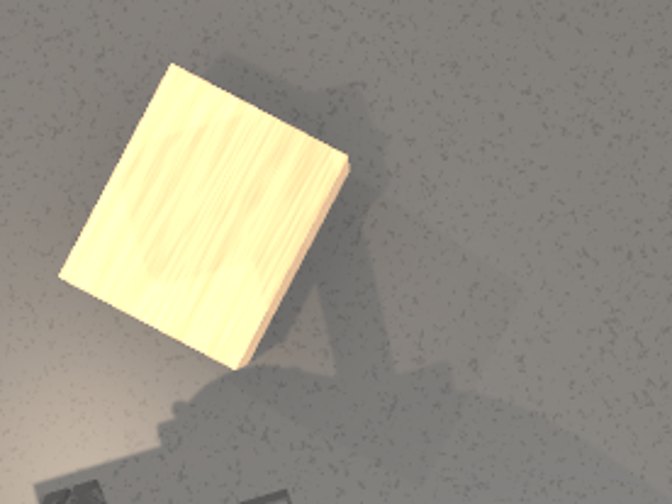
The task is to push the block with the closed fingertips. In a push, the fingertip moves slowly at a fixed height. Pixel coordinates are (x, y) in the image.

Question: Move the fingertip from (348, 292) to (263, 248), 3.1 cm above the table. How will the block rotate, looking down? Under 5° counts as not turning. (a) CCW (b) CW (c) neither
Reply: c
